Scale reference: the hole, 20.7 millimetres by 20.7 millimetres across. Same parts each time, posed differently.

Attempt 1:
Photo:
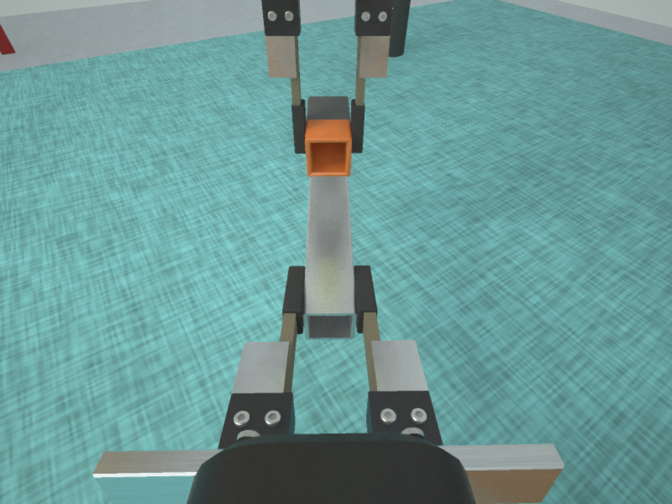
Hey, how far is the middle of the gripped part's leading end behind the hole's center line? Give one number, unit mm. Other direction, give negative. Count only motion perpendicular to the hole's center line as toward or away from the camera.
0.0
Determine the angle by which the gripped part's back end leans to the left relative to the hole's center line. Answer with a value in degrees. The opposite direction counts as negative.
0.0
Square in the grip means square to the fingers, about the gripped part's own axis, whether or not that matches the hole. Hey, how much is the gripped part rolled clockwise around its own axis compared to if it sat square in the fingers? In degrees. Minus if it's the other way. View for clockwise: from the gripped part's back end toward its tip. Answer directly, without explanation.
0.0
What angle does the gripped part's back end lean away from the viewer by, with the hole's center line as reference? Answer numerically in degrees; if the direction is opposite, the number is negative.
0.0
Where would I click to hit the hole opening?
[328, 159]

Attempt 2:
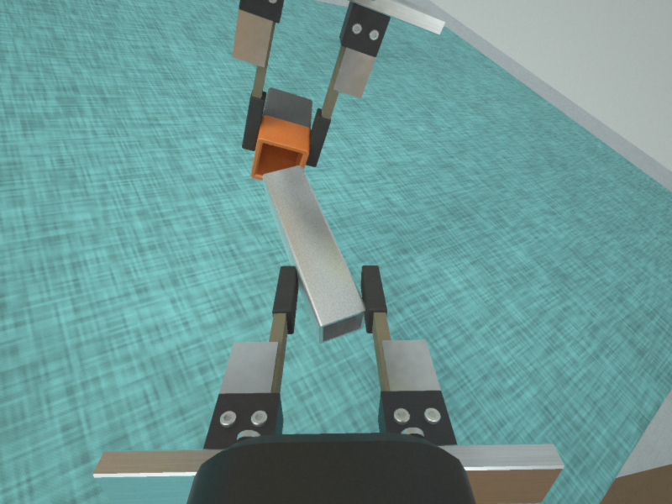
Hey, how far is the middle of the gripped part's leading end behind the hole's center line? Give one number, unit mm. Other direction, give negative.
0.7
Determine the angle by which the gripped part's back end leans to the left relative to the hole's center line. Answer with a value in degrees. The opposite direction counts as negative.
-21.7
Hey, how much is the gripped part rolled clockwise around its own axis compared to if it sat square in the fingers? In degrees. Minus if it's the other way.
1.2
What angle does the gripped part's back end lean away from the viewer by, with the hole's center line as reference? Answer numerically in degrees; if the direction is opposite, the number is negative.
2.3
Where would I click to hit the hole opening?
[278, 165]

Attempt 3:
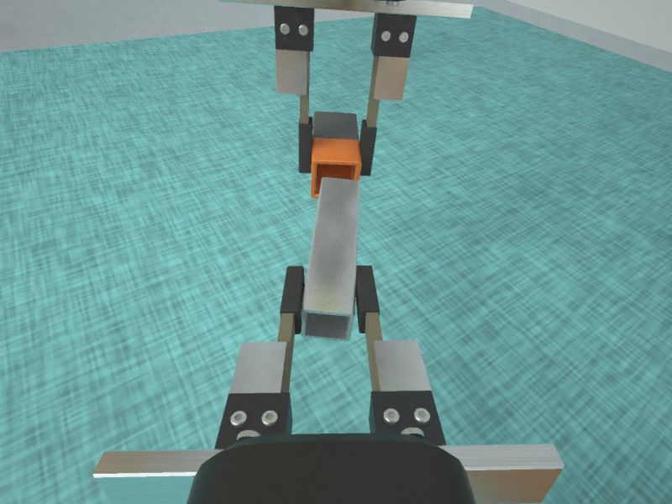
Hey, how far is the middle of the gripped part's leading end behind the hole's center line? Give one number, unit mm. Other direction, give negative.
1.0
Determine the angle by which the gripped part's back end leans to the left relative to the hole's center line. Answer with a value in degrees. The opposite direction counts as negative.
4.8
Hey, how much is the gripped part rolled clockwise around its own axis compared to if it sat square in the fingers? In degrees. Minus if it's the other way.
3.6
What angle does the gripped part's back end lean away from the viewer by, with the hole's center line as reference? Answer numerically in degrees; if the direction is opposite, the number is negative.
-1.9
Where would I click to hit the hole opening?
[335, 181]

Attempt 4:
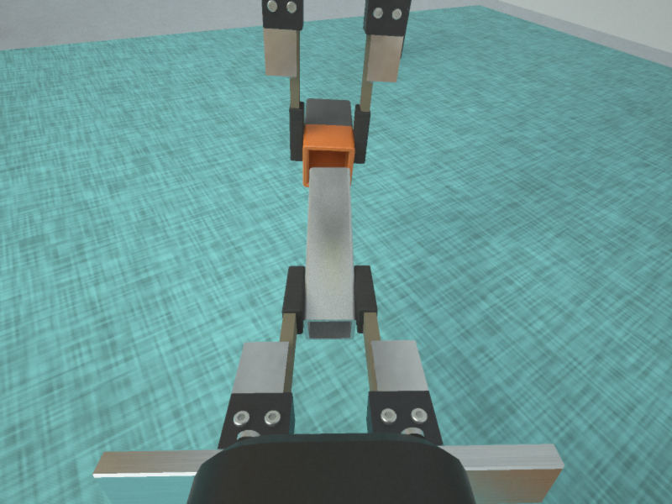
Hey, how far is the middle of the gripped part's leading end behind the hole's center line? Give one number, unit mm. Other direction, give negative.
2.1
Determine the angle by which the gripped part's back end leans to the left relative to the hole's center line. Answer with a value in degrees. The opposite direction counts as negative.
0.4
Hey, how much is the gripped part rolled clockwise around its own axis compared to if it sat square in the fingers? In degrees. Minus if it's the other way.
0.0
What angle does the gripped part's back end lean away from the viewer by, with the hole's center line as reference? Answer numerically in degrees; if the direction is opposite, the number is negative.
6.7
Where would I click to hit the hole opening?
[327, 168]

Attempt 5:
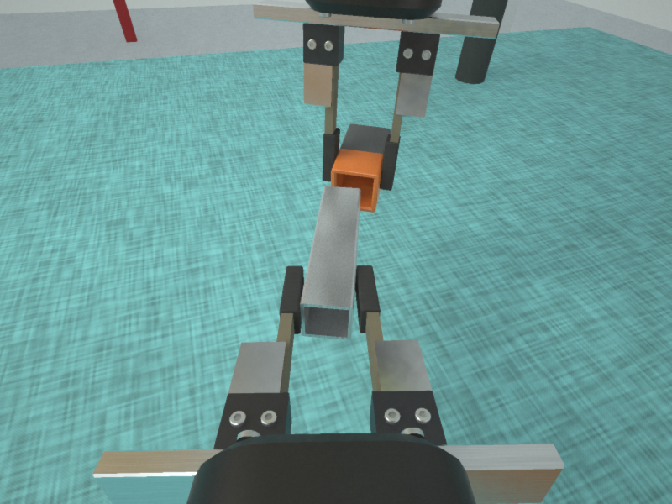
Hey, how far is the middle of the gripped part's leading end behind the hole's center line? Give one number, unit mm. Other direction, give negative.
1.6
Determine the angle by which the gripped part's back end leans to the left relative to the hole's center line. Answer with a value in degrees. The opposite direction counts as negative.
-6.3
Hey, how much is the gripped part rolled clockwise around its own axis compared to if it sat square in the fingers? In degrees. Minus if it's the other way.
1.2
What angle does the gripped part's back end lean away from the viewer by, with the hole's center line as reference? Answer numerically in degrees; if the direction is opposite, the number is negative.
-7.6
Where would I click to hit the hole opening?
[353, 192]

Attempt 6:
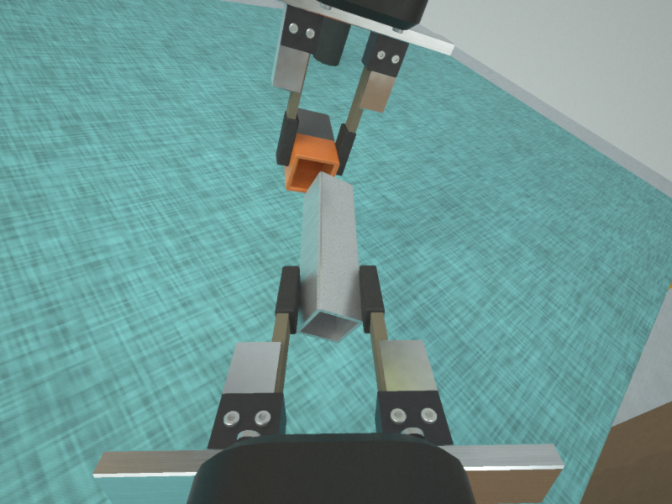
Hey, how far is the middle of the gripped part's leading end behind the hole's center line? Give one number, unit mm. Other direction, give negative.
-7.2
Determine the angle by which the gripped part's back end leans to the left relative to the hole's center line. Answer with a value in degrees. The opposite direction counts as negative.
6.3
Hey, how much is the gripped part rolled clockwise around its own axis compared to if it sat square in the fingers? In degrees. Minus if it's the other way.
29.4
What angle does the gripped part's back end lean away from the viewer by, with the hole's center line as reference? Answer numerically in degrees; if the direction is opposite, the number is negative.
-3.0
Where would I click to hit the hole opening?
[312, 177]

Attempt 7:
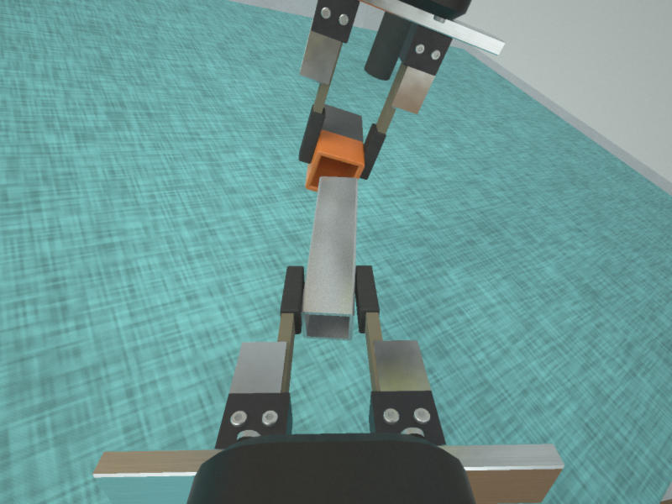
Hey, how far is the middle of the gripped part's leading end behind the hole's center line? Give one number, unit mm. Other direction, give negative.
2.7
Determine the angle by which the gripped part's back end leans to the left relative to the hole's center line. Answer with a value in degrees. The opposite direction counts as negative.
2.2
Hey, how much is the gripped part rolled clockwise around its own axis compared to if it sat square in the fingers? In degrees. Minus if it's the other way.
0.0
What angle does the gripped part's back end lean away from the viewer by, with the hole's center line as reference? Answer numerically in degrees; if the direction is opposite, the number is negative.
-0.1
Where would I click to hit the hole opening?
[334, 177]

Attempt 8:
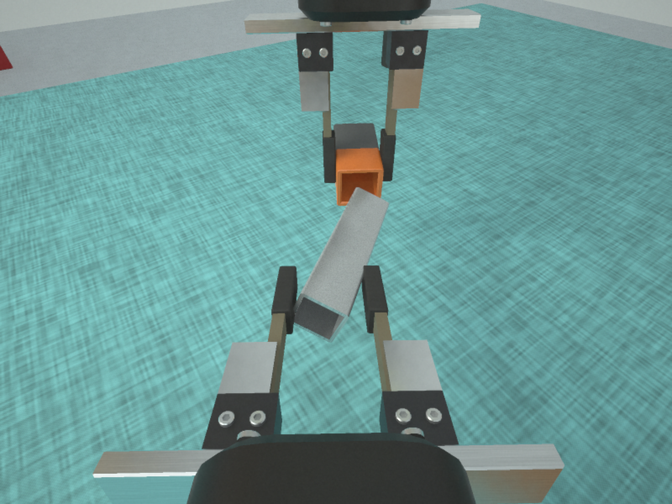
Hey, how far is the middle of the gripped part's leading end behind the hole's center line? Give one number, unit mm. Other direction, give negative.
-1.3
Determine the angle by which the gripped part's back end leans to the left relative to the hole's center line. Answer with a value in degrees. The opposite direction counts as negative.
17.5
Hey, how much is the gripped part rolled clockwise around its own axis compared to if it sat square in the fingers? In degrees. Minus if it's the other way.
20.8
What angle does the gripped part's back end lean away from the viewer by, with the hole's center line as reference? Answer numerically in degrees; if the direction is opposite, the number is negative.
-12.0
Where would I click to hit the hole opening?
[359, 188]
